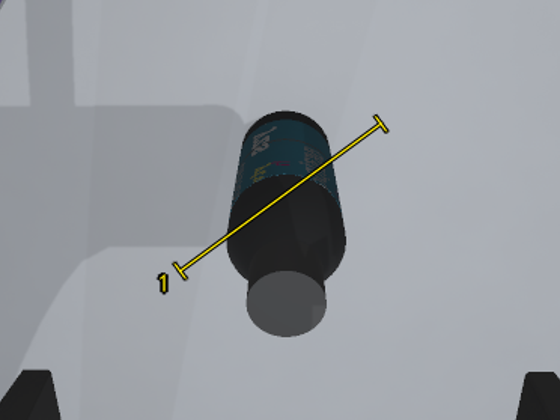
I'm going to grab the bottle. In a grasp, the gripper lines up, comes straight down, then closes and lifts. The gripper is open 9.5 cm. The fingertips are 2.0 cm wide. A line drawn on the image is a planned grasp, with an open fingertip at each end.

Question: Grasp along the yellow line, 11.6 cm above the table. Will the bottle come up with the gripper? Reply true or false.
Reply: false
